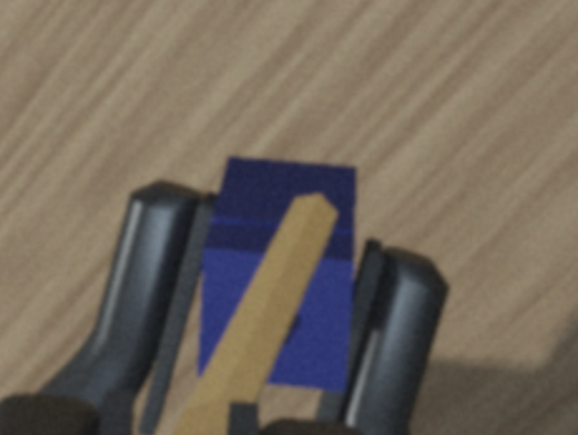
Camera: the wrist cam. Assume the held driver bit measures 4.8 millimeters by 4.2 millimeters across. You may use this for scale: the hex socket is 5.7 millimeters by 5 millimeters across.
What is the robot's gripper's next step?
Swing the held driver bit's back end 8° to the right, pivoting on its tip. Twist it 19° clockwise, as seen from its back end. Move the held driver bit 3 mm to the left and 13 mm away from the viewer. Then push it straight in.
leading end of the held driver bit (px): [313, 215]
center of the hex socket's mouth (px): [274, 320]
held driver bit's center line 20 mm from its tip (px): [271, 302]
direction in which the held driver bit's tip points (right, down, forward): [0.27, -0.25, 0.93]
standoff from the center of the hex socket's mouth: 2 mm
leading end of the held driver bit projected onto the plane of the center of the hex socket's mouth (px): [314, 207]
